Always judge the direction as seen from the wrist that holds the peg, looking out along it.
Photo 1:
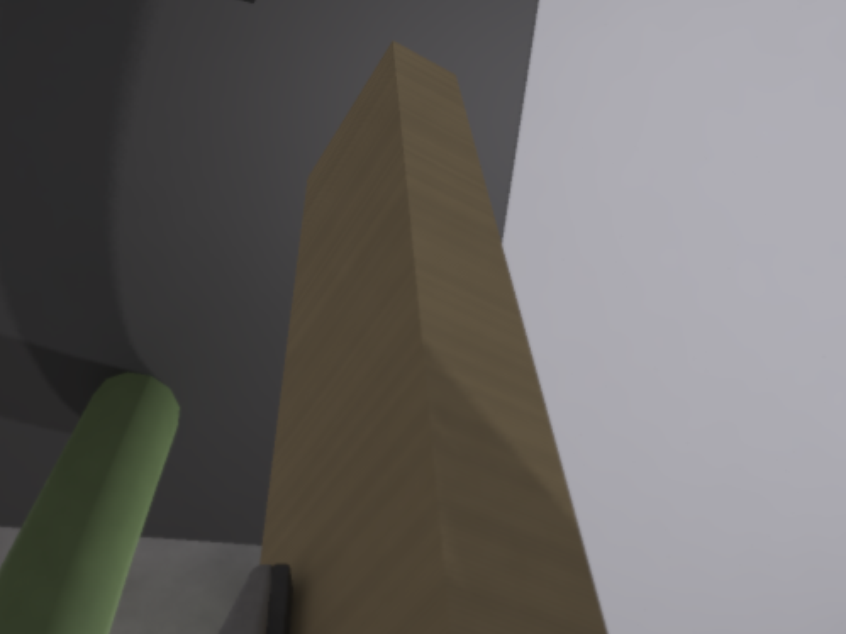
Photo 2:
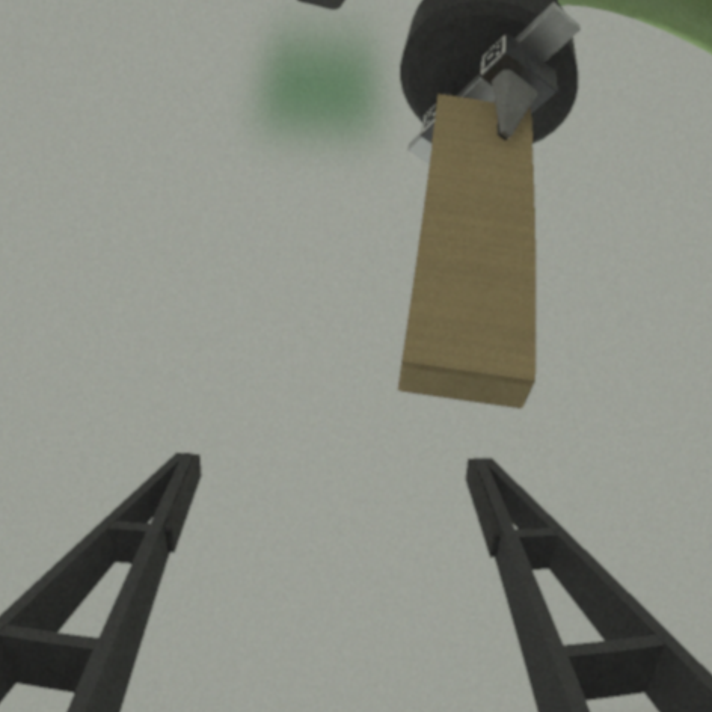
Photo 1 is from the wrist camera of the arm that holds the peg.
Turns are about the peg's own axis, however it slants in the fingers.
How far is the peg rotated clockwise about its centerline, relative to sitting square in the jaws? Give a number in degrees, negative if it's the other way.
32

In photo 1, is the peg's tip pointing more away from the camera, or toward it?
Away
